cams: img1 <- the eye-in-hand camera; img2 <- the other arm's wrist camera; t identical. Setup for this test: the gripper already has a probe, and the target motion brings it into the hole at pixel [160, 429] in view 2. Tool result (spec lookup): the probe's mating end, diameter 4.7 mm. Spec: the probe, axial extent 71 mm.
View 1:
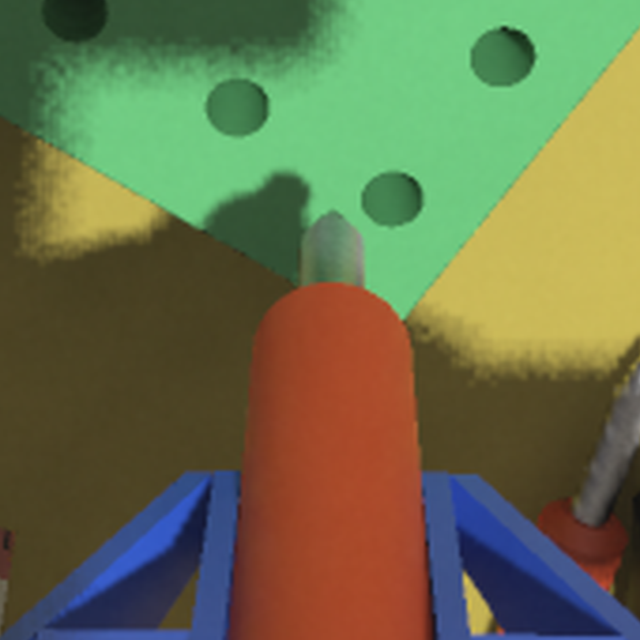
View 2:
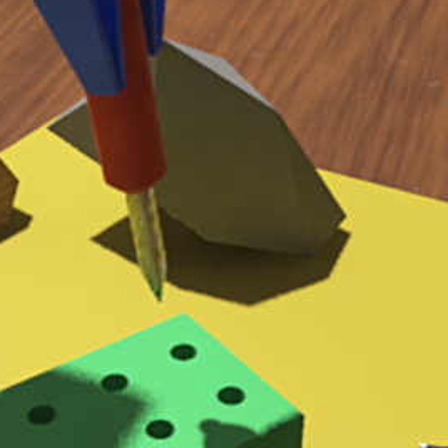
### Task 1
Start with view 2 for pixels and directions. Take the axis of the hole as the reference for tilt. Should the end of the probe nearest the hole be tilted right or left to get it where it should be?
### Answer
left
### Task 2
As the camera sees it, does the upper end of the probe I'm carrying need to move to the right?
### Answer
Yes
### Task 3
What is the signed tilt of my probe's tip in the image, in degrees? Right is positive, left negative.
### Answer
7°
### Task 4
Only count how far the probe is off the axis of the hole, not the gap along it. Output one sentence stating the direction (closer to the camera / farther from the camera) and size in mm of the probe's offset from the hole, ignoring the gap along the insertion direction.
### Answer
The probe is 8 mm farther from the camera.
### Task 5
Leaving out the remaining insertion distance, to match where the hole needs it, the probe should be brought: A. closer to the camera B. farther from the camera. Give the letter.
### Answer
A
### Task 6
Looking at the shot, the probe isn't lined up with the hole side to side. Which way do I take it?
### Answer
Left
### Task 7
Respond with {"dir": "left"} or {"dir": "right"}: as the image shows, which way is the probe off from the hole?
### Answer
{"dir": "right"}
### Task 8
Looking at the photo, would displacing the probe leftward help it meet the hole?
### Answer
Yes
